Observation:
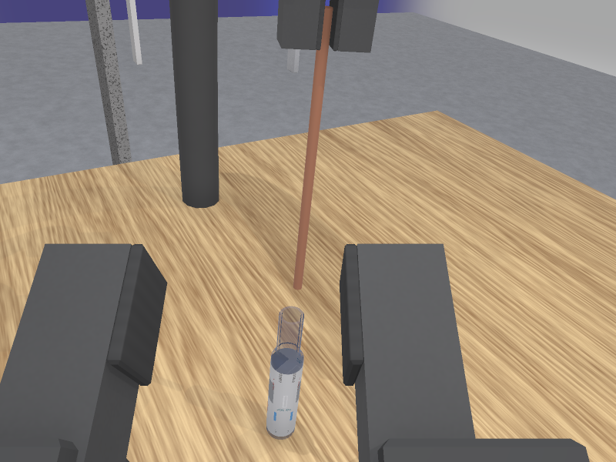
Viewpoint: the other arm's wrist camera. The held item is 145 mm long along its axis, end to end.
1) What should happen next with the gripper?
It's lined up and straight, so push it straight in.
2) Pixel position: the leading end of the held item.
[297, 286]
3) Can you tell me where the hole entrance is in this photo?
[291, 315]
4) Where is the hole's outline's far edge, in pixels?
[292, 308]
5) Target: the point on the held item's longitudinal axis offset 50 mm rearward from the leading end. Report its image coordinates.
[305, 212]
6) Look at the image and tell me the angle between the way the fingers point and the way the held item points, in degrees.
0°
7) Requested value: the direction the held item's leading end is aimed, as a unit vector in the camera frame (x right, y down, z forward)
[-0.09, 0.81, 0.57]
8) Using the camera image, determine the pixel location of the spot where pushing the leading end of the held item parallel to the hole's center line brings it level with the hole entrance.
[294, 315]
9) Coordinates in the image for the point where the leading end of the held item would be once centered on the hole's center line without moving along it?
[294, 286]
